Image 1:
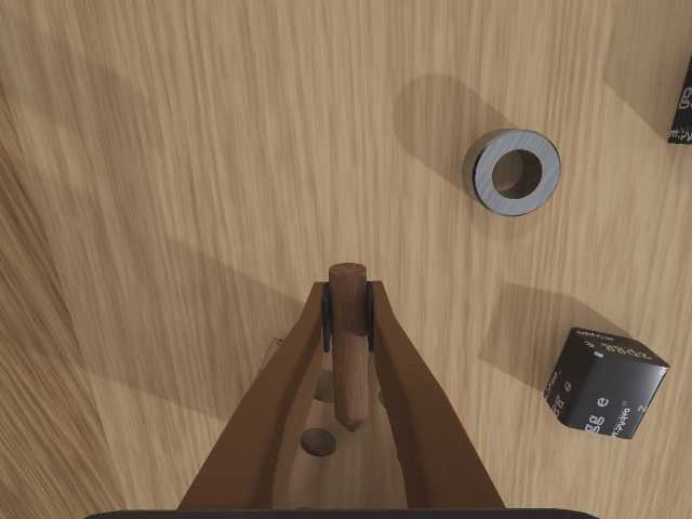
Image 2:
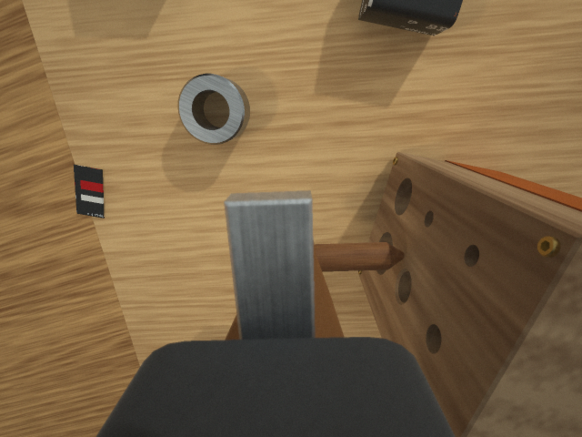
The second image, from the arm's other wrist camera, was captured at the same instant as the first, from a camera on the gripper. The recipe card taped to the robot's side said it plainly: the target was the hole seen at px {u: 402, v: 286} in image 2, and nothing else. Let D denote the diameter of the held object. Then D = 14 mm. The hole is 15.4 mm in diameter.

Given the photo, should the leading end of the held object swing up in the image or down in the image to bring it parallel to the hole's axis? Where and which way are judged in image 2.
down
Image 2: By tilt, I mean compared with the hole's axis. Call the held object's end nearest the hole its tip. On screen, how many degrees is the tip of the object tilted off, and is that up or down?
13°, up
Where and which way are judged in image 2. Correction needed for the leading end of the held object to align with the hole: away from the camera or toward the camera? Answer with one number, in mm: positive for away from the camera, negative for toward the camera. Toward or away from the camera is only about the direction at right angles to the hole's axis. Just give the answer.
-1.4
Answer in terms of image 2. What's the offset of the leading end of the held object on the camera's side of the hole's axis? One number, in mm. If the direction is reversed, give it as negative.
-1.4
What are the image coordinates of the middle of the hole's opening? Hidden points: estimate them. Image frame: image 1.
(318, 439)
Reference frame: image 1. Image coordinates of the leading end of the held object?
(351, 429)
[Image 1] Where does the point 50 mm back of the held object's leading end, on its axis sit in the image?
(348, 323)
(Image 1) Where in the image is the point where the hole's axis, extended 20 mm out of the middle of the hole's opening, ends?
(328, 399)
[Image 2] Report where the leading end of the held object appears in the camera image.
(403, 255)
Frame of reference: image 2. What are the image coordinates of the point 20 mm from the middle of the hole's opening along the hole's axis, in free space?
(363, 279)
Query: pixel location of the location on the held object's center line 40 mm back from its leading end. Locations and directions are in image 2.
(323, 257)
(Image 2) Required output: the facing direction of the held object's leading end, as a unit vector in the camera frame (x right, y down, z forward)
[1.00, -0.03, -0.03]
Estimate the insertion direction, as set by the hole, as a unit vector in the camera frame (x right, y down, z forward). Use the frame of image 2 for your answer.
[0.98, 0.19, 0.05]
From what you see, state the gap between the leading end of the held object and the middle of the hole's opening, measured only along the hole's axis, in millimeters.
1.5 mm
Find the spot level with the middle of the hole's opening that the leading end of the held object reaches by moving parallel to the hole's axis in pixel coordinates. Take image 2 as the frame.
(406, 255)
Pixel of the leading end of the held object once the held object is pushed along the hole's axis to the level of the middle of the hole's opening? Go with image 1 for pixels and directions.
(351, 432)
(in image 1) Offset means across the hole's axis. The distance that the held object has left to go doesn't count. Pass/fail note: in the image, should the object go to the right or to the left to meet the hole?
To the left
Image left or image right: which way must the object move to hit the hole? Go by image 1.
Image left
